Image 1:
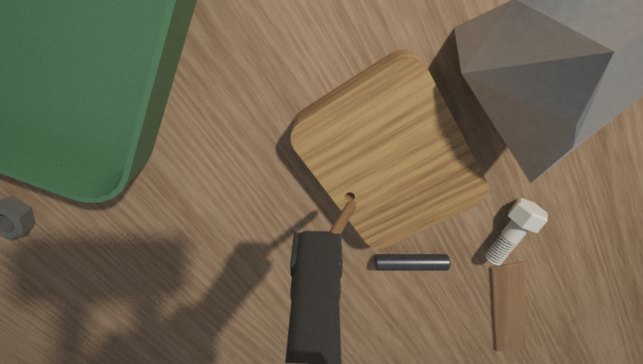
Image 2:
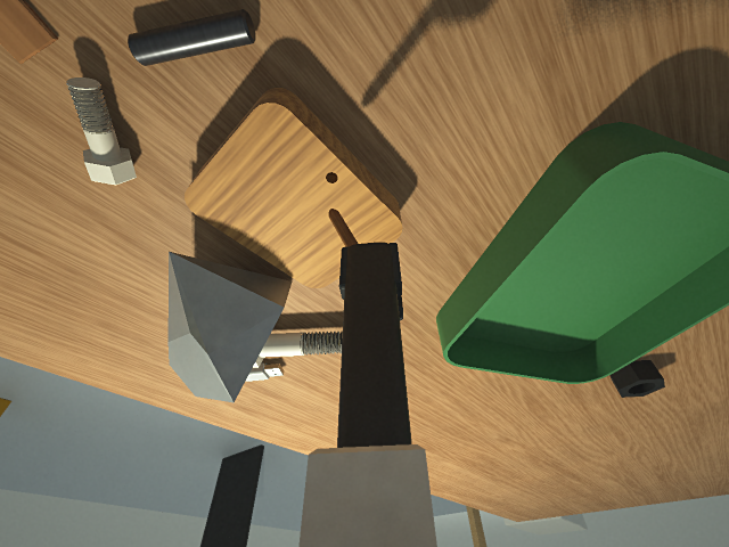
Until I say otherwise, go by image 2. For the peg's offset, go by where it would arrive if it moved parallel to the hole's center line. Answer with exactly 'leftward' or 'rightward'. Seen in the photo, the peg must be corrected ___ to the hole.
leftward
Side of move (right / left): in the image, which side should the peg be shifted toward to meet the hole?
Left
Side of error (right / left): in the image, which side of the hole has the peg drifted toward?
Right
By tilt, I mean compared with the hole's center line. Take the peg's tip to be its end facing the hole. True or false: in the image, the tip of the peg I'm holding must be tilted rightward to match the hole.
True
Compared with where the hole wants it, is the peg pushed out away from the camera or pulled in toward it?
Pushed out
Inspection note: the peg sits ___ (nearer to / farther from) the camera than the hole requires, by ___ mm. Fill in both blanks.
Farther from, 6.1 mm
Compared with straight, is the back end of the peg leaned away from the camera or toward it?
Toward the camera
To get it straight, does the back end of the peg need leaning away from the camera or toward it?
Away from the camera
